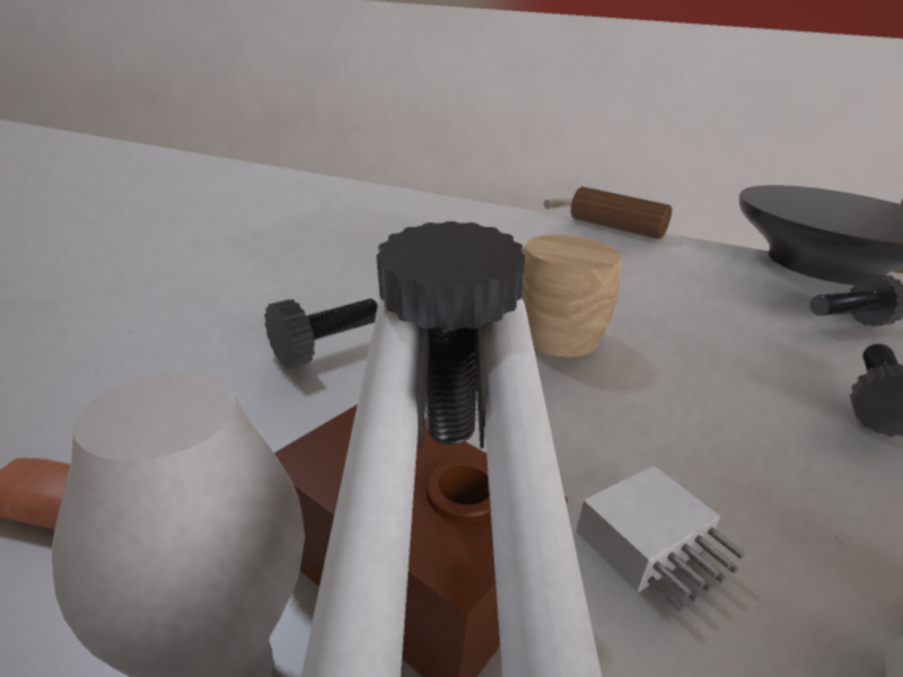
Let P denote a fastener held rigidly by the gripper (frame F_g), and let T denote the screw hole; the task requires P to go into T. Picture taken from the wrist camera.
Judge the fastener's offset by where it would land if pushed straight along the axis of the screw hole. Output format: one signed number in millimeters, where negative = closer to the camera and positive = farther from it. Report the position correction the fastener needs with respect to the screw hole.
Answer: -3.0

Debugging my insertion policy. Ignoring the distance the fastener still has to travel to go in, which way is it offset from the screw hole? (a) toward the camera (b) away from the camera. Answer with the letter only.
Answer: b

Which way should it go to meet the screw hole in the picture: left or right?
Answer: Right

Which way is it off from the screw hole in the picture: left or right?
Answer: Left

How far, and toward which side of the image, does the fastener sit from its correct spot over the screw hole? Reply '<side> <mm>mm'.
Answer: left 4.1mm

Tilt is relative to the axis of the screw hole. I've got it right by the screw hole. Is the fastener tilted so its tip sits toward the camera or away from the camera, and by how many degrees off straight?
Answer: Tip away from the camera, 5.9°

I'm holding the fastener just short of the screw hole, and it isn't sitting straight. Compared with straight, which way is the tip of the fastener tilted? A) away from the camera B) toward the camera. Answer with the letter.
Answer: A

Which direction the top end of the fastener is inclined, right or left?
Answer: It is inclined to the left.

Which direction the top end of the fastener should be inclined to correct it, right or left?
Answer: It should be inclined to the right.
